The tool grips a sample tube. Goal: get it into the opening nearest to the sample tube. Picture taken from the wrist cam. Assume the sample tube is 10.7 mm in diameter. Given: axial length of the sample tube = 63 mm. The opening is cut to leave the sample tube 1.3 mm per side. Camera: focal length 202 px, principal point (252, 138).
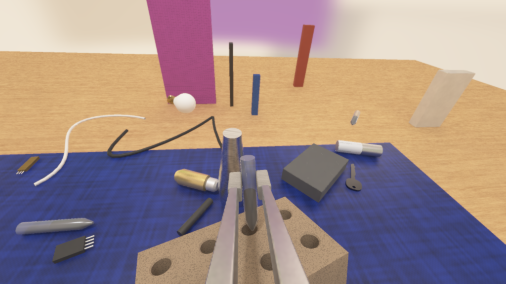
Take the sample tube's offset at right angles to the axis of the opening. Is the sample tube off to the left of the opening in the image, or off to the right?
It's off to the right.

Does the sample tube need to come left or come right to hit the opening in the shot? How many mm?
Left, 2.3 mm

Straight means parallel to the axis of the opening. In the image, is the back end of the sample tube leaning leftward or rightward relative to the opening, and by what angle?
Rightward, 2°

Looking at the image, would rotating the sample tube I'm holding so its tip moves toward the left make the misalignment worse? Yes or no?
Yes

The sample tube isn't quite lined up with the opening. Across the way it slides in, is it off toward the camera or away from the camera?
toward

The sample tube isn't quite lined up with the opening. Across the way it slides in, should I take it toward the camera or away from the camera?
away
